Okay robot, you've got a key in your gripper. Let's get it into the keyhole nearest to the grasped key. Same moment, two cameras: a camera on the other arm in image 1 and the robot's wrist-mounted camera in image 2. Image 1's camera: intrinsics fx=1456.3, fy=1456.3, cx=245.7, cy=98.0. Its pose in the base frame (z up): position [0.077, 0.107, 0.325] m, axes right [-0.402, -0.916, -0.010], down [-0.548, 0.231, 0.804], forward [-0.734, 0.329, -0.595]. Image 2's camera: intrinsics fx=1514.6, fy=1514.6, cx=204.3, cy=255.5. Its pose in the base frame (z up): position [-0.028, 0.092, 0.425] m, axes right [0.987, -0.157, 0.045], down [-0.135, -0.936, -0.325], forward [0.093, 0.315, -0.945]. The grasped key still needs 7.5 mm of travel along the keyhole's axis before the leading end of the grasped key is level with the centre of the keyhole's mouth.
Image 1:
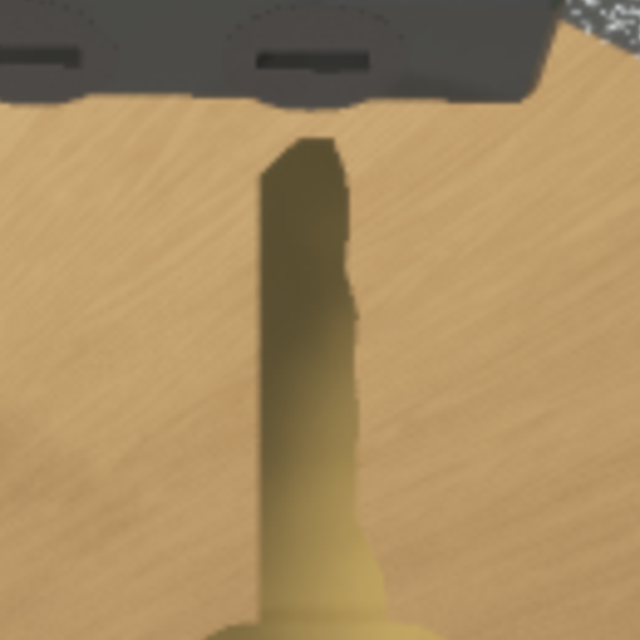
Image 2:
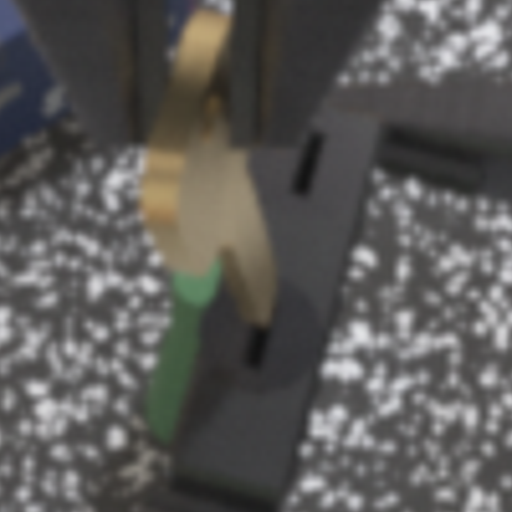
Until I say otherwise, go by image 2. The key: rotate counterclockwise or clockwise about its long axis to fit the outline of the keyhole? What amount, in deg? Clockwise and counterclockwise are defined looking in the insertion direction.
0°
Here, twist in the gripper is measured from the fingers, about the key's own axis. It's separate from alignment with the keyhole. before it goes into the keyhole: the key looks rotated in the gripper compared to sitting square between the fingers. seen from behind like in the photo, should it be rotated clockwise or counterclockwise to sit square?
counterclockwise
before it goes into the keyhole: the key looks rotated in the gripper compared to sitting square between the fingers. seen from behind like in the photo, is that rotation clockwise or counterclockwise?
clockwise
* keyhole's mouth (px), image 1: (314, 60)
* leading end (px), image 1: (315, 143)
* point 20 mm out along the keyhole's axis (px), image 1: (319, 296)
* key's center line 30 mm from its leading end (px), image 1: (322, 564)
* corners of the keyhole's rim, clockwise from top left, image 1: (257, 50), (372, 52), (369, 70), (256, 68)
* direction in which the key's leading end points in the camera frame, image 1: [0.00, -0.91, 0.42]
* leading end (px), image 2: (261, 313)
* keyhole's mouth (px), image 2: (259, 333)
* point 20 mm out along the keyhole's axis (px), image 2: (264, 277)
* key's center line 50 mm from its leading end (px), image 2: (190, 112)
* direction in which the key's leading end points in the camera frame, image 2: [0.15, 0.36, 0.92]
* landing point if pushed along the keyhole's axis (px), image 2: (259, 332)
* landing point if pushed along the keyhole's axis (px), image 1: (313, 60)
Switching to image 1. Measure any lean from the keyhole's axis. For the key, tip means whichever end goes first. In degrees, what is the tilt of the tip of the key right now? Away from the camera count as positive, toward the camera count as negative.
-9°
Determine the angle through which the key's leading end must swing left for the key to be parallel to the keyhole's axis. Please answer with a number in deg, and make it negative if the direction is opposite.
0
